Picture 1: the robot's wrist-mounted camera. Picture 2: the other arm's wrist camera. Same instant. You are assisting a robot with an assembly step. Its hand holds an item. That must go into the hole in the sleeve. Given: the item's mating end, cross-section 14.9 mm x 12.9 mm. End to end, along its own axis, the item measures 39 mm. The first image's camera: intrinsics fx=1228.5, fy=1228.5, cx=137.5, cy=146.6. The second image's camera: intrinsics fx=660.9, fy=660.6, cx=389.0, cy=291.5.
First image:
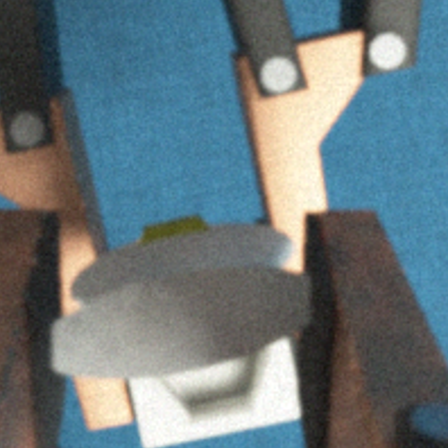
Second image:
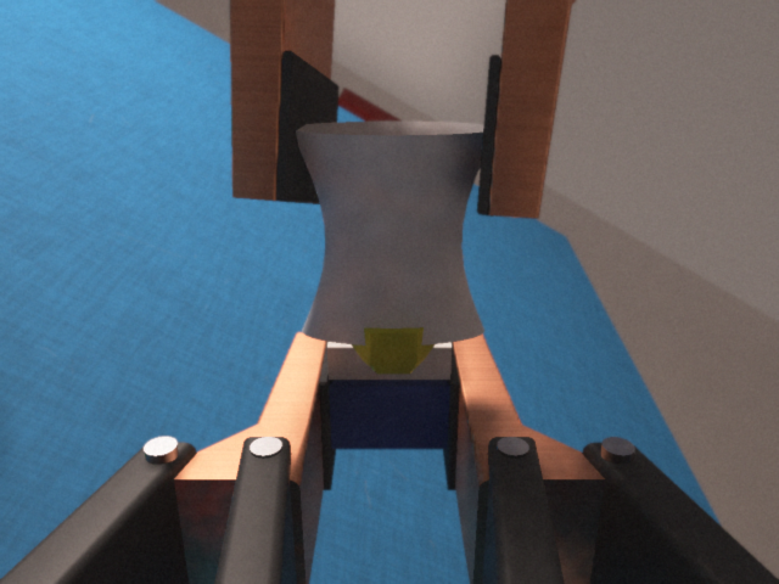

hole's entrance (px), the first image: (208, 363)
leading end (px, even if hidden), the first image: (181, 261)
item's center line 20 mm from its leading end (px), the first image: (181, 288)
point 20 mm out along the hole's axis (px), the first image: (212, 403)
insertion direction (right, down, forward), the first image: [0.03, -0.07, 1.00]
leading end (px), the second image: (393, 359)
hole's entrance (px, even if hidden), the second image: (389, 321)
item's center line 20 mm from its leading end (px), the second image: (393, 251)
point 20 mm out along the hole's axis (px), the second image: (389, 222)
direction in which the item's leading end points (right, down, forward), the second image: [0.00, 0.91, 0.42]
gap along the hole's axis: 0.2 mm
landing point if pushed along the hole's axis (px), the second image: (393, 360)
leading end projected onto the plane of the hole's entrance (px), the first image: (181, 261)
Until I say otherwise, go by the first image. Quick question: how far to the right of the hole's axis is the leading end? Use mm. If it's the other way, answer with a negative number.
-3.7
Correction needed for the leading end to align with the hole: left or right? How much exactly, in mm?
right, 3.7 mm
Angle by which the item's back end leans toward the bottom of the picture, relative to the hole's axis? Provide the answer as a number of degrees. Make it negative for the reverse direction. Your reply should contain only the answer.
0.0
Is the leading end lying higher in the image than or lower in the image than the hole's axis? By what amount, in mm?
higher, 14.1 mm
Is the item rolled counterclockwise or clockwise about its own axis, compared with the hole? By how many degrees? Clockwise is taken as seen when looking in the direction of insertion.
counterclockwise, 0.3 deg
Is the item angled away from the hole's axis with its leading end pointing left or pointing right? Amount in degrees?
0.0 deg
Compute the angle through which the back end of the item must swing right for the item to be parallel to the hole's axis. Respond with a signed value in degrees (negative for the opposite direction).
0.0
